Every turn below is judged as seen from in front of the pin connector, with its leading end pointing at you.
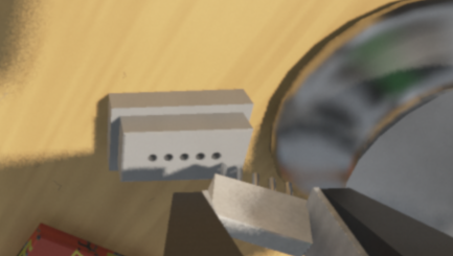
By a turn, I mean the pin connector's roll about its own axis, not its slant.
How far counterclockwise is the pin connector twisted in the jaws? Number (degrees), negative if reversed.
+8.9
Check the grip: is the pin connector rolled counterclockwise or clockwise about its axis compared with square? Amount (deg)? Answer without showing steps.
Counterclockwise, 8.9°
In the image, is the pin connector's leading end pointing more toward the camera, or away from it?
Away
